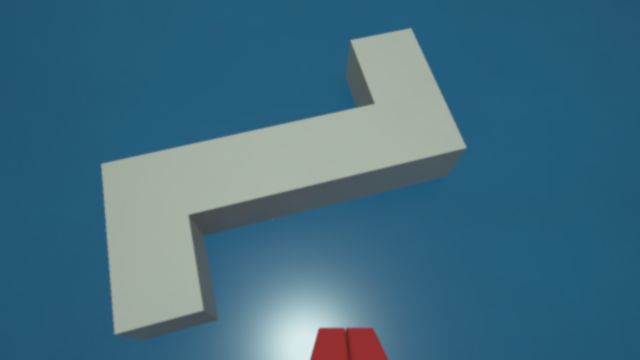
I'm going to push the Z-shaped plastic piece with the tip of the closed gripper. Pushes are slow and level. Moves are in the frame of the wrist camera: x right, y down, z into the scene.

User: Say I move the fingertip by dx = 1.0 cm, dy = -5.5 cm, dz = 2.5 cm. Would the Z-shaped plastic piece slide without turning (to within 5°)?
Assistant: No

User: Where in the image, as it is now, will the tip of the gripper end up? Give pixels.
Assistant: (372, 146)
